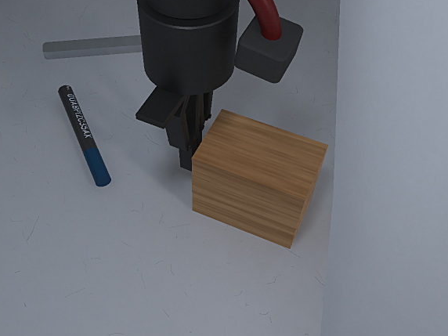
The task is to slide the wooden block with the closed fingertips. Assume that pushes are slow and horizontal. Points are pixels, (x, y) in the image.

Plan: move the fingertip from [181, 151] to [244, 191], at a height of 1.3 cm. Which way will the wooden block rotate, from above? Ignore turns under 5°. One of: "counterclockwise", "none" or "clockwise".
none
